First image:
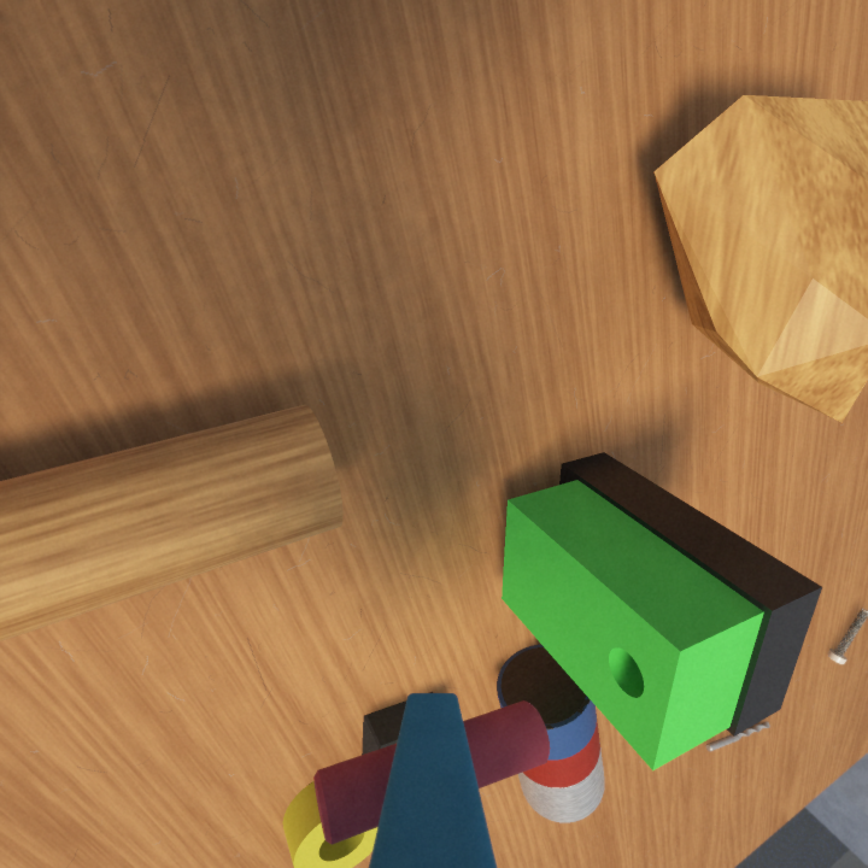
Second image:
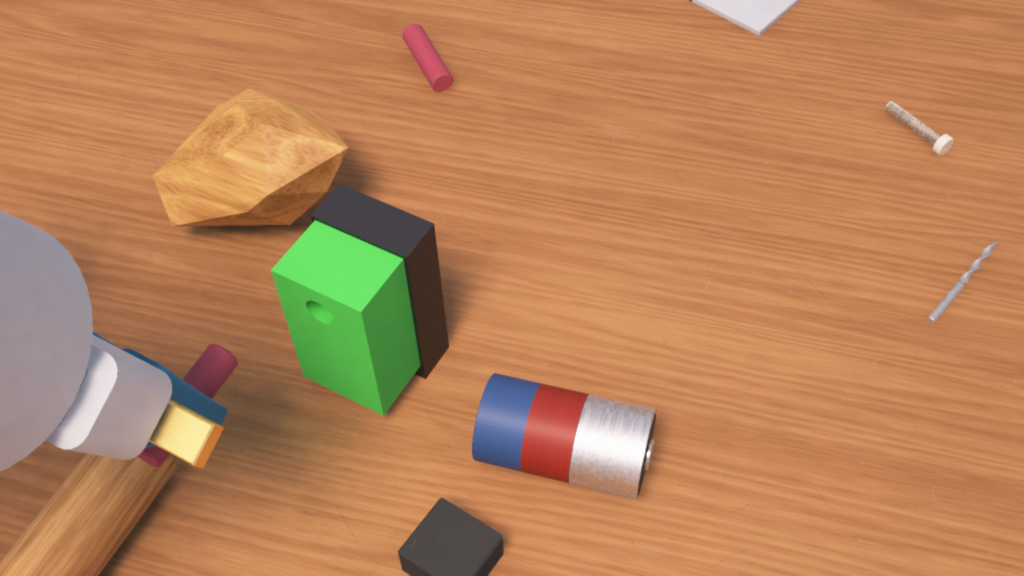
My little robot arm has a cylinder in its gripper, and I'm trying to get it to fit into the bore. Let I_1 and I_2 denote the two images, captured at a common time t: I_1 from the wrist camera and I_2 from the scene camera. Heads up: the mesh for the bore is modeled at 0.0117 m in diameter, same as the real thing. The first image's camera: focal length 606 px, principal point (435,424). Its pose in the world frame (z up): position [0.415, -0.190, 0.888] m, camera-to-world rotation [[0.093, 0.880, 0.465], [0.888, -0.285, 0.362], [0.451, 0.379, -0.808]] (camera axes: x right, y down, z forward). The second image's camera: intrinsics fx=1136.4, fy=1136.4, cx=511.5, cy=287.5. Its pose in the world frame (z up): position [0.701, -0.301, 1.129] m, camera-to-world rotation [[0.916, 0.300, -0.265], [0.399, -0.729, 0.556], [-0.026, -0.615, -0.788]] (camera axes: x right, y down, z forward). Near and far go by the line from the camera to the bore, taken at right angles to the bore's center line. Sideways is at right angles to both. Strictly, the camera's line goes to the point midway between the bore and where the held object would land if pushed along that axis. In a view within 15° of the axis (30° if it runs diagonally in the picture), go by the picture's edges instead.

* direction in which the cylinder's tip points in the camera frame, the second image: [0.49, -0.75, 0.44]
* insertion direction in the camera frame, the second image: [0.49, -0.69, 0.52]
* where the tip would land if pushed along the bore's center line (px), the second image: (287,281)
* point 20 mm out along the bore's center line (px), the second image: (285,354)
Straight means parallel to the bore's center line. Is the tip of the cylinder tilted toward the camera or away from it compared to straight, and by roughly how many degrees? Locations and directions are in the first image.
Toward the camera, 3.1°
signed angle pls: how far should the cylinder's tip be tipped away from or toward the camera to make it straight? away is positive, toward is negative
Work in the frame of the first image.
+3.1°
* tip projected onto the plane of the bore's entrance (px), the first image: (667,667)
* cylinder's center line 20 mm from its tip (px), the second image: (187,401)
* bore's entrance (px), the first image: (625,672)
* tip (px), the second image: (225,353)
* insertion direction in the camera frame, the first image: [0.89, -0.19, 0.41]
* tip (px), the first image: (537,730)
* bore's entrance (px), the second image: (319,312)
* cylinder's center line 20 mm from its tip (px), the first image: (440,764)
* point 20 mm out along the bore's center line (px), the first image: (557,704)
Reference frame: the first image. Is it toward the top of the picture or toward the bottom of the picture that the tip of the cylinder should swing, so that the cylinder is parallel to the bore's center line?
up
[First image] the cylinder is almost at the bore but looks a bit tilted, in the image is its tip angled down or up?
its tip is angled down.
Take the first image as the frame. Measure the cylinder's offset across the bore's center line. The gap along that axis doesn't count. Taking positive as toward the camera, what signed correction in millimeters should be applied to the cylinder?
-15.5 mm
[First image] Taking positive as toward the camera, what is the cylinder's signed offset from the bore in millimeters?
+15.5 mm
